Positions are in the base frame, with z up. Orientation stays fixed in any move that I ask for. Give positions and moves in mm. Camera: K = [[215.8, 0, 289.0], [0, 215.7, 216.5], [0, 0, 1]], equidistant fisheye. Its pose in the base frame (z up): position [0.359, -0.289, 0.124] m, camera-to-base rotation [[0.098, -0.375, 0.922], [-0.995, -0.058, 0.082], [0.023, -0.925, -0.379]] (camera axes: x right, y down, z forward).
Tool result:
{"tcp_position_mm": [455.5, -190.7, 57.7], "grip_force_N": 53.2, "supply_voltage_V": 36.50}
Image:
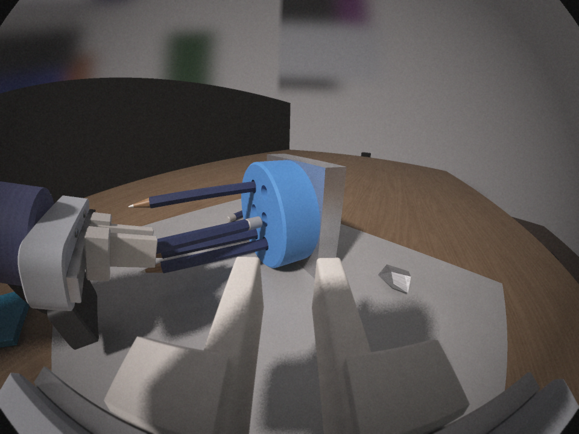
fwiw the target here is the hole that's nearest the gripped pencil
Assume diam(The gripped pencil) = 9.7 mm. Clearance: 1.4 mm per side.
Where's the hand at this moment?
[455.5, -190.7, 57.7]
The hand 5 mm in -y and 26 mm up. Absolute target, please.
[455.5, -195.7, 83.7]
